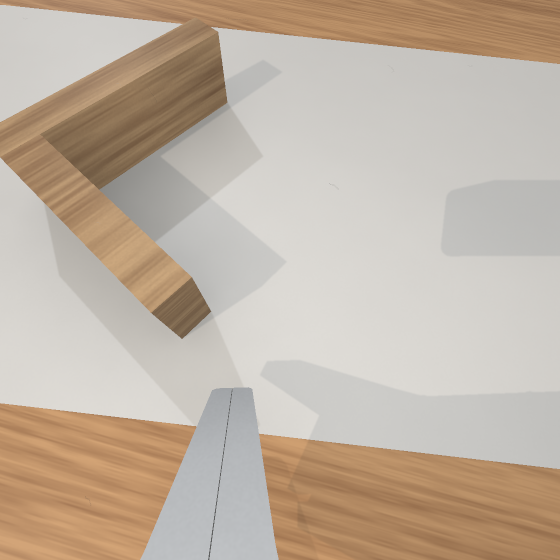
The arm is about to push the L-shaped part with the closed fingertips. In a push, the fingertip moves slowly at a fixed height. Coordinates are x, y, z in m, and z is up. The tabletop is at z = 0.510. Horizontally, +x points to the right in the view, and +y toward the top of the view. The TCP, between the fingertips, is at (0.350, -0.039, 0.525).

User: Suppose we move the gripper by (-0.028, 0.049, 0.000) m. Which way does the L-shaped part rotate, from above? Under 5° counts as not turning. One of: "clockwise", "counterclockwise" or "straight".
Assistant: straight

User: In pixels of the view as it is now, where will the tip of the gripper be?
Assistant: (161, 242)

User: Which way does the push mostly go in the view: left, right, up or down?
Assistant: up

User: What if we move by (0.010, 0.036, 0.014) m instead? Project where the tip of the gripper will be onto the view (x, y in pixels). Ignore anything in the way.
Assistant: (270, 260)

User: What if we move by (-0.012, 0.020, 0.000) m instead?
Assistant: (199, 324)
